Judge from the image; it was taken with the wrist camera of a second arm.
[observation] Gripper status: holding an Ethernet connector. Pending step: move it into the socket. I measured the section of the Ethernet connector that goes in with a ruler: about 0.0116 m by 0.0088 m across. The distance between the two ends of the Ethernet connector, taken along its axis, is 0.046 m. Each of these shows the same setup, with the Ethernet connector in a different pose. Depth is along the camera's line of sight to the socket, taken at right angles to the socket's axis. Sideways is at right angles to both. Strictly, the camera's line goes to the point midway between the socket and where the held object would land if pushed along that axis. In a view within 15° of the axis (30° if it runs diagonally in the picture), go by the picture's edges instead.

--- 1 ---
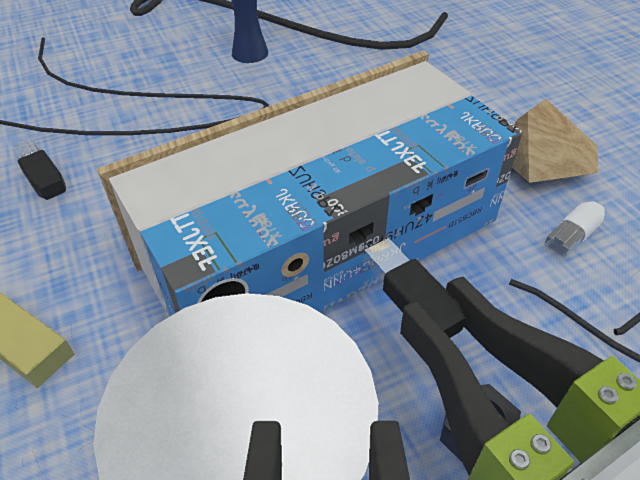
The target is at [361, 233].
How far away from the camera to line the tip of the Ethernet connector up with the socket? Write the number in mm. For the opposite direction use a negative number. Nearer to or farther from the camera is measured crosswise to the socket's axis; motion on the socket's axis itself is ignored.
0
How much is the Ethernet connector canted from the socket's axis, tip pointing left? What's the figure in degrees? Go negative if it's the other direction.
0
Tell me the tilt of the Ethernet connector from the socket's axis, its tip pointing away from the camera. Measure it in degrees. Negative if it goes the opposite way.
0
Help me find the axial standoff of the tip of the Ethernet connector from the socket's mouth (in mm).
10 mm

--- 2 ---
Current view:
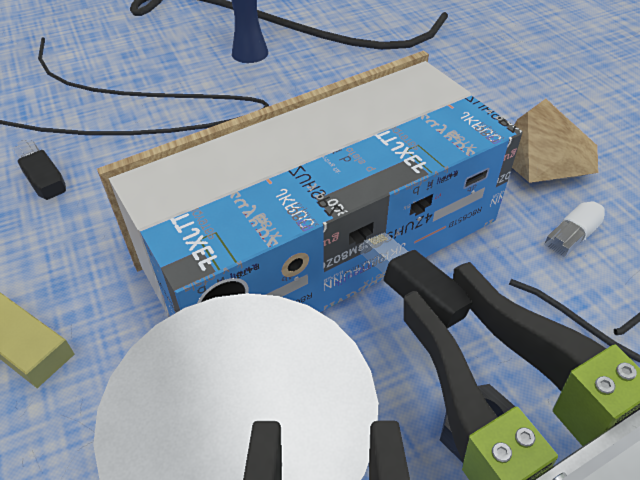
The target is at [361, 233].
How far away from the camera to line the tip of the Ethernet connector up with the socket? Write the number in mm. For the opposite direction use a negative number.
+1
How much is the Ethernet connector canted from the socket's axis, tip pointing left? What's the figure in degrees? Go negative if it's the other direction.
+6
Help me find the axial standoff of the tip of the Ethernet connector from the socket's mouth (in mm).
8 mm

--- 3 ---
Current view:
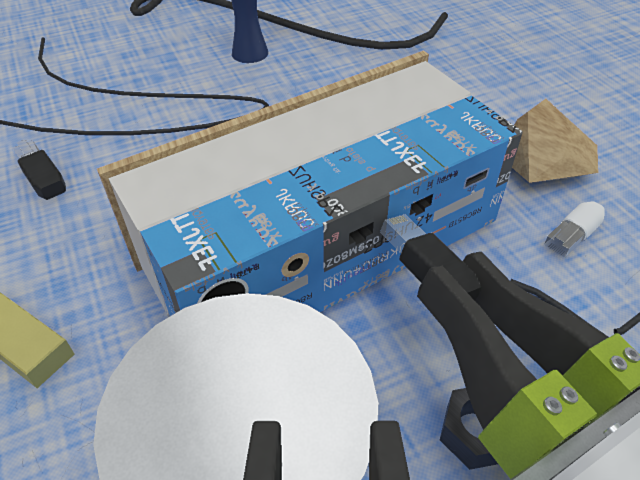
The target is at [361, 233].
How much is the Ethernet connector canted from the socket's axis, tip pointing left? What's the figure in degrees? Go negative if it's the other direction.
0
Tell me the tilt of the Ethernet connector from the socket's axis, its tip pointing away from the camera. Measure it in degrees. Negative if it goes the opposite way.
-1
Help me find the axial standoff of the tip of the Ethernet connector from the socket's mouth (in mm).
2 mm
